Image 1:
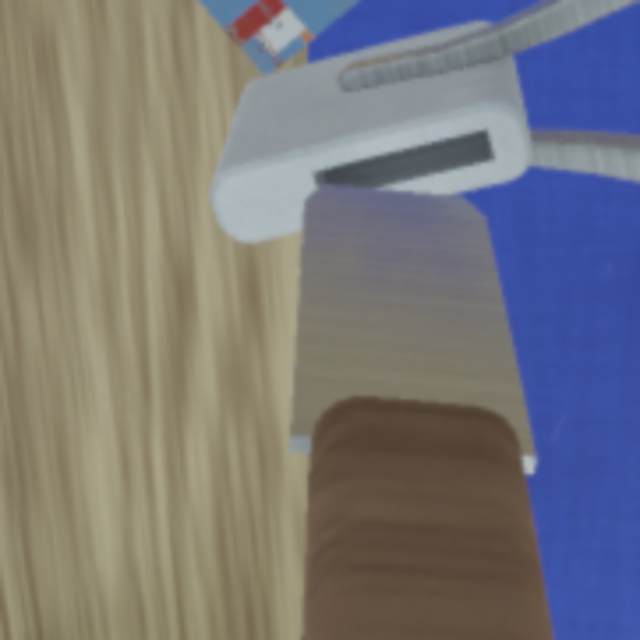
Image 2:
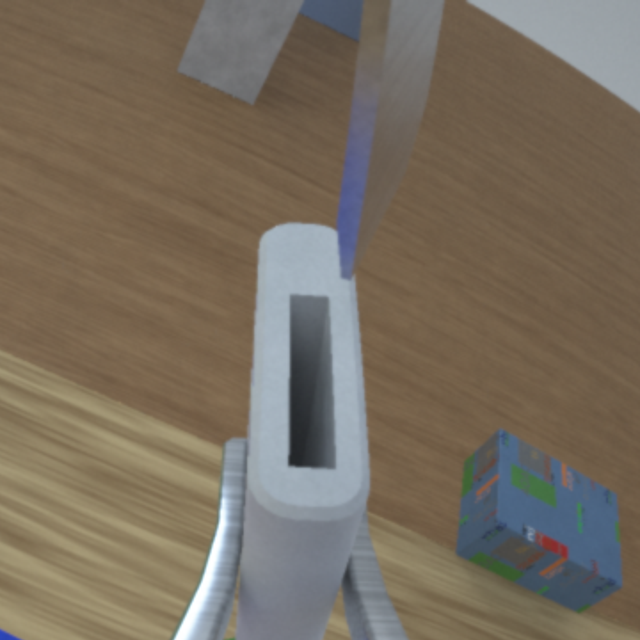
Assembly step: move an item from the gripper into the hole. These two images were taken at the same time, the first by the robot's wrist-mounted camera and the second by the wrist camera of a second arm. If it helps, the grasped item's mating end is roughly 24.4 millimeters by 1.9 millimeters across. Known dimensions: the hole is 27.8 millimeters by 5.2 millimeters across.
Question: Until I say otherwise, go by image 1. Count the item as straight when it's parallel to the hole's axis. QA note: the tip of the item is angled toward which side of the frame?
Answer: Left
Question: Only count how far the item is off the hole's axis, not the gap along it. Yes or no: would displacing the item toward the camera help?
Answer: No
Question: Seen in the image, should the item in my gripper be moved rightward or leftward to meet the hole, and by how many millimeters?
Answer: Rightward, 1.5 mm
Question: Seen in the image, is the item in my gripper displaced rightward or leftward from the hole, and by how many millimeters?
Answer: Leftward, 1.5 mm
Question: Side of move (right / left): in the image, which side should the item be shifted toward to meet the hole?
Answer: Right
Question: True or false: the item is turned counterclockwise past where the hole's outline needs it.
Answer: False
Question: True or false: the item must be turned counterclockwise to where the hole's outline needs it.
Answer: True
